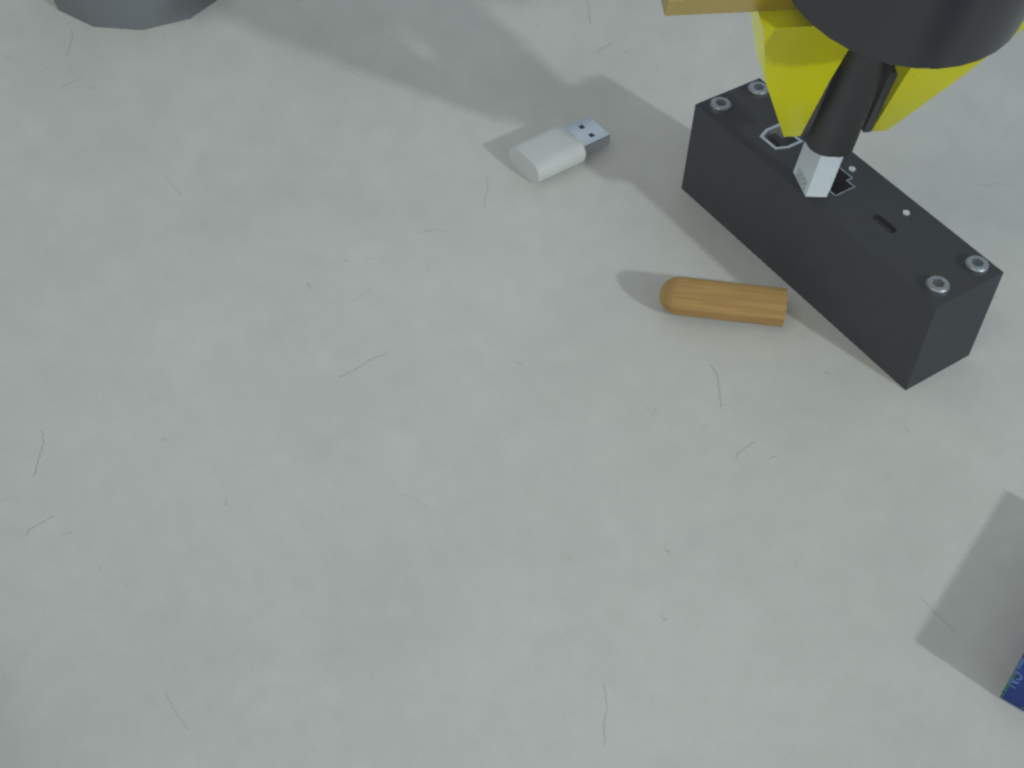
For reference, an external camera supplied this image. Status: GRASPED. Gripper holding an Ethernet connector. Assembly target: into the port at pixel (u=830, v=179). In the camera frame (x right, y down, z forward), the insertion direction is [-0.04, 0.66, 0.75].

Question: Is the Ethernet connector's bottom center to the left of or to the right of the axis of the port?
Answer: Left
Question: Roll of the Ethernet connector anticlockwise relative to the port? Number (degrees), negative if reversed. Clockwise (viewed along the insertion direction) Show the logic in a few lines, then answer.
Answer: Across its bottom, its midline runs from [795, 184] to [823, 185]
Matched to the port, that would run from [798, 188] to [820, 181]
So it's rolled about 25° clockwise
=> -25
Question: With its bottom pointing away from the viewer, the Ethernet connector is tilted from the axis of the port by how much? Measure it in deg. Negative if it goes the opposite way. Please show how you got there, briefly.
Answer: Bottom at [809, 185]
30 mm back along its center line: [843, 97]
If it were straight, that would be at [830, 101]
The difference has a component of 7.4 px away from the viewer
At about 2.16 px/mm, that's 7.4 / 2.16 = 3.4 mm
Its upper end leans asin(3.4 / 30) = 7° that way, so its bottom points toward the viewer
=> -7
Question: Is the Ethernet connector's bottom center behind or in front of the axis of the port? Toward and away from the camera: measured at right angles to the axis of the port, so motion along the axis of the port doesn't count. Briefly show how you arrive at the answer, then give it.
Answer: Bottom at [809, 185], port at [830, 179]
Gap along the axis ≈ 4.1 mm
Pushed straight in, it lands at [806, 195]
Its miss has a component of 21.5 px toward the viewer
Scale that way ≈ 2.16 px/mm
Offset = 21.5 / 2.16 = 10.0 mm
=> In front
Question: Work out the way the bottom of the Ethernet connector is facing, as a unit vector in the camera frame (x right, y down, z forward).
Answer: [-0.17, 0.71, 0.68]
